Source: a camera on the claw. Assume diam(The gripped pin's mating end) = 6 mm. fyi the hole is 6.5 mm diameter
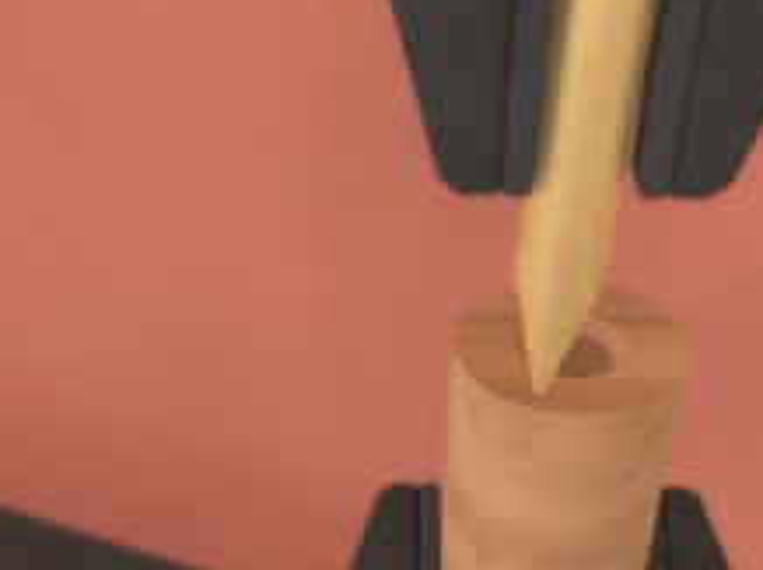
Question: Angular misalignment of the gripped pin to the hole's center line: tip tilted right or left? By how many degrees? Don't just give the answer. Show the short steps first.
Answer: Tip at (540, 390)
20 mm back along its center line: (586, 112)
If it were straight, that would be at (572, 111)
The difference has a component of 13.8 px right
At about 16.46 px/mm, that's 13.8 / 16.46 = 0.8 mm
Its back end leans asin(0.8 / 20) = 2° that way, so its tip points left
=> 2° left

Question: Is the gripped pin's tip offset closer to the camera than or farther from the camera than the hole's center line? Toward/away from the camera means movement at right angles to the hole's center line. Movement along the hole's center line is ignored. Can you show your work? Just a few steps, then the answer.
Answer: Tip at (540, 390), hole at (571, 344)
Gap along the axis ≈ 2.0 mm
Pushed straight in, it lands at (537, 412)
Its miss has a component of 71.8 px closer to the camera
Scale that way ≈ 7.67 px/mm
Offset = 71.8 / 7.67 = 9.4 mm
=> Closer
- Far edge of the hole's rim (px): (574, 321)
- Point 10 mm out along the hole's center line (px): (587, 222)
